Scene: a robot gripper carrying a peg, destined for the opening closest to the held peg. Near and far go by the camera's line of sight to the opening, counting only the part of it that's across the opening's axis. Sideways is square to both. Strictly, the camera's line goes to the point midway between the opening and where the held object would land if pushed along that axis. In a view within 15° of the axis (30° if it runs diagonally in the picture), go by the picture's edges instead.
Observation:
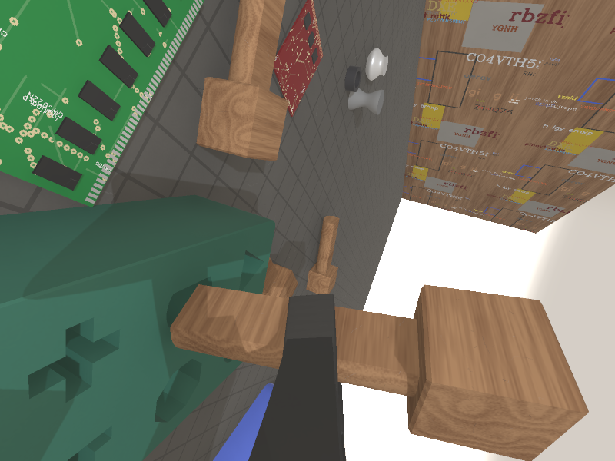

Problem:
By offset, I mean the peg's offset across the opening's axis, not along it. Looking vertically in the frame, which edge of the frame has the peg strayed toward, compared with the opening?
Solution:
The bottom edge
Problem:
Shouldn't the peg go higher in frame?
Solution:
Yes
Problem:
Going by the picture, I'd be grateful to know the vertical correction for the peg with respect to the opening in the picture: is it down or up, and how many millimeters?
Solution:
Up, 4 mm
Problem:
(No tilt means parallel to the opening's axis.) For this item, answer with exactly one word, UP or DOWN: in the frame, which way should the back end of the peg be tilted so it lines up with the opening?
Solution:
DOWN
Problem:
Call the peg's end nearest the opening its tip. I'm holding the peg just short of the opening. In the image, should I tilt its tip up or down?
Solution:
Up
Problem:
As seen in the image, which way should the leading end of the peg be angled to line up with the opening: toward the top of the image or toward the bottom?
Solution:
top
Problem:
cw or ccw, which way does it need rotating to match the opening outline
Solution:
cw
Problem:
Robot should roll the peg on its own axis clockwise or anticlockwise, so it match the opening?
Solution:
clockwise
